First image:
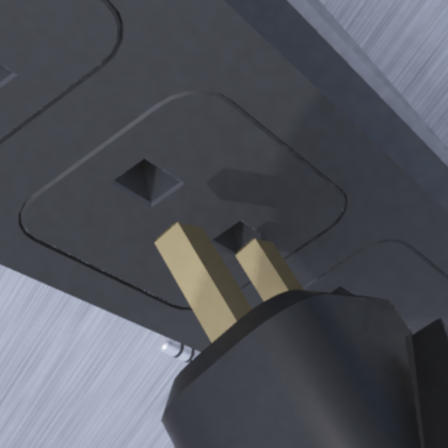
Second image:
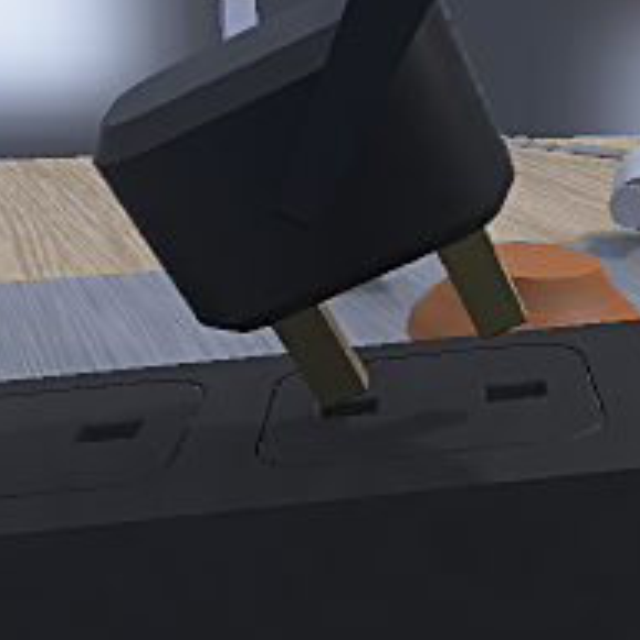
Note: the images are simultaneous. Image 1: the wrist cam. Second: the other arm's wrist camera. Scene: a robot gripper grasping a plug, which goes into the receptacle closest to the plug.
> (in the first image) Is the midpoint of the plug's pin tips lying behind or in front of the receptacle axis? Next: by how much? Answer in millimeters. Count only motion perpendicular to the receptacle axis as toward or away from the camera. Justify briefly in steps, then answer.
The first image: leading end at [218, 239], receptacle at [197, 214]
The second image: leading end at [424, 360], receptacle at [431, 398]
Let g be the gap along the axis, d the offset away from the first image's camera, and s the offset to the right in the first image
s ≈ 1.9 mm
In the first image it looks 4.2 mm out along the axis: 0.79 g + 0.62 d - 0.01 s = 4.2
In the second image it looks -0.2 mm across the axis (right is positive): -0.86 d - 0.52 s = -0.2
Solving: g = 6.1 mm, d = -0.9 mm
Answer: 0.9 mm in front

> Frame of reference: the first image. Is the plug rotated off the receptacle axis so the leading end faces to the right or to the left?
left

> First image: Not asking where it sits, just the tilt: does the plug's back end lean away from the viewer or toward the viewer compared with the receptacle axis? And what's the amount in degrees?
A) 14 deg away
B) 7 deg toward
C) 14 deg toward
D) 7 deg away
A

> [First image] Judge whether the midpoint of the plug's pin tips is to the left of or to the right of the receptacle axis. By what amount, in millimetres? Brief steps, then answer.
Leading end at [218, 239], receptacle at [197, 214]
Gap along the axis ≈ 6.1 mm
Pushed straight in, it lands at [209, 206]
Its miss has a component of 13.3 px to the right
Scale that way ≈ 6.94 px/mm
Offset = 13.3 / 6.94 = 1.9 mm
Answer: 1.9 mm right
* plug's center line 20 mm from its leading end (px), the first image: [294, 362]
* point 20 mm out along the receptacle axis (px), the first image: [227, 333]
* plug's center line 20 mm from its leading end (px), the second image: [350, 224]
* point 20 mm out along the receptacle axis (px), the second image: [412, 249]
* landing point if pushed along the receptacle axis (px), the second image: [430, 404]

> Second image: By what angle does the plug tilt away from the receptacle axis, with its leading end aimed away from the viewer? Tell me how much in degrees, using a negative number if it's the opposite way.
7

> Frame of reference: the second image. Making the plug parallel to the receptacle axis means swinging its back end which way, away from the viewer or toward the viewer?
away

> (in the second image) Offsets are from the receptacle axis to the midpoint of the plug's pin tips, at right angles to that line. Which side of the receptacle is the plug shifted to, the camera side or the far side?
The camera side, 2.1 mm.

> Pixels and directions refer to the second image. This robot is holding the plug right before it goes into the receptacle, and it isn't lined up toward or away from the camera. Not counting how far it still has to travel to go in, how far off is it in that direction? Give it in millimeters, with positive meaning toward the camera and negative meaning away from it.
+2.1 mm
